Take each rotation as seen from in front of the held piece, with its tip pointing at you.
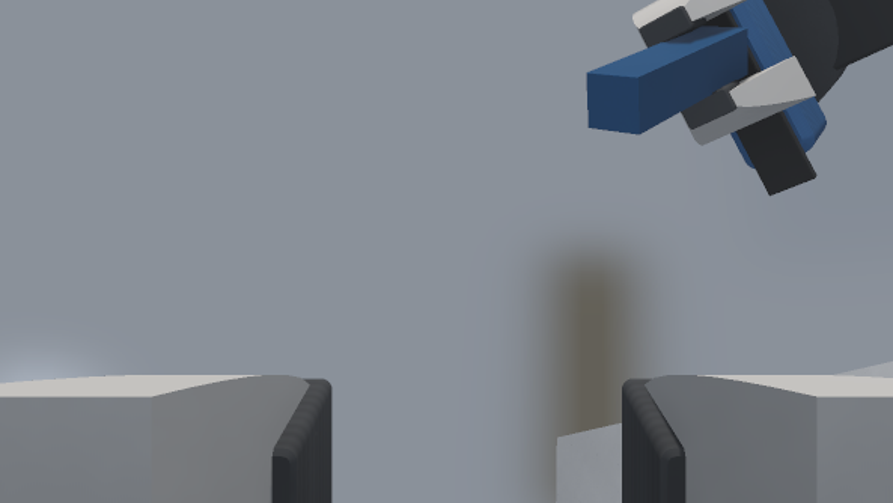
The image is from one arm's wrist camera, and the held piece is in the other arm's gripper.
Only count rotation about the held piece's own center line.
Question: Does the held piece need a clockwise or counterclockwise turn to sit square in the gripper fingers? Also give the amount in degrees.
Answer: counterclockwise, 29°
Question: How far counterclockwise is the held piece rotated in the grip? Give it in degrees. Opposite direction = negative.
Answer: -29
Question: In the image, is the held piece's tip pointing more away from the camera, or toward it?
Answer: toward
